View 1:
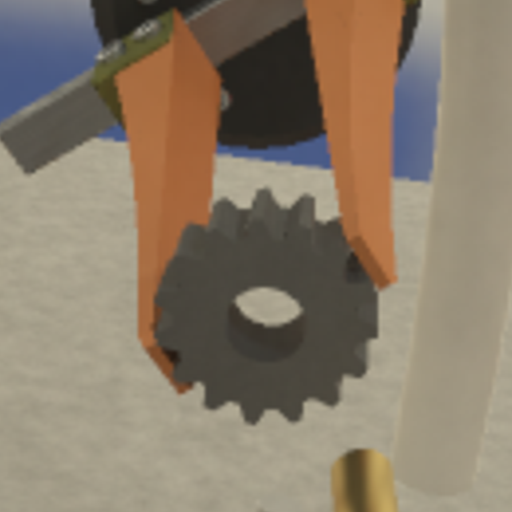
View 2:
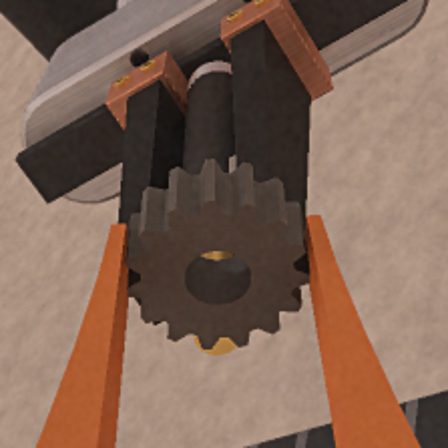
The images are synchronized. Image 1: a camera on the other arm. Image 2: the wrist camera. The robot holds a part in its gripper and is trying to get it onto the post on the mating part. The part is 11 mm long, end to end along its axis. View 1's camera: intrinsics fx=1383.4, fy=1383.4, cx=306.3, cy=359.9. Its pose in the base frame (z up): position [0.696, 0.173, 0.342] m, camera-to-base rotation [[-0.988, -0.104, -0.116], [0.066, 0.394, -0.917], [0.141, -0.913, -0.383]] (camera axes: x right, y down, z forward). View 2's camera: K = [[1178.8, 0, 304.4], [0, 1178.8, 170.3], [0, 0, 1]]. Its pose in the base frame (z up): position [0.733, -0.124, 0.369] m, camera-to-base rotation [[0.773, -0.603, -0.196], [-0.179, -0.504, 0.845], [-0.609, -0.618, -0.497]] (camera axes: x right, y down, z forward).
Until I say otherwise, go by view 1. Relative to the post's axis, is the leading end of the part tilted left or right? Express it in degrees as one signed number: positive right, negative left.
-4

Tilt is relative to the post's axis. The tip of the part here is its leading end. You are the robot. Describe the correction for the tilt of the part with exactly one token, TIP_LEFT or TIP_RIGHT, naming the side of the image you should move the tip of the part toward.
TIP_RIGHT

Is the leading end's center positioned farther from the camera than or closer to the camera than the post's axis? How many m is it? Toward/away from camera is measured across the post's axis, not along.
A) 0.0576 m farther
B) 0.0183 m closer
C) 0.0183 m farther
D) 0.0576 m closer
B

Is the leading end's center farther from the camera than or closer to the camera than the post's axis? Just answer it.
closer

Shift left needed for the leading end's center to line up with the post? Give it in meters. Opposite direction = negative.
-0.0101

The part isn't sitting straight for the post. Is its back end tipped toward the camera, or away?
Away

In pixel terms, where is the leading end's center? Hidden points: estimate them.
(265, 325)

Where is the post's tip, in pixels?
(361, 473)

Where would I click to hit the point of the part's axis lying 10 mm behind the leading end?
(270, 292)

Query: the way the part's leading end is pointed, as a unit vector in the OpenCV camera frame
[-0.04, 0.43, -0.90]

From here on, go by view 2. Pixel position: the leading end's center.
(217, 234)

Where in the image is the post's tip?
(217, 335)

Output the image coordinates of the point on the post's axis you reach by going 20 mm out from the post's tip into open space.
(216, 405)

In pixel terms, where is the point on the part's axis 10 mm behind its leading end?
(218, 274)

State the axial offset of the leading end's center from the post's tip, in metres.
0.0059 m

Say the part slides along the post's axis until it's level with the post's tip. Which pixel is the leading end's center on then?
(217, 217)

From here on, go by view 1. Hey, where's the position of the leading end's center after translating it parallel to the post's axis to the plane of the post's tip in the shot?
(265, 353)
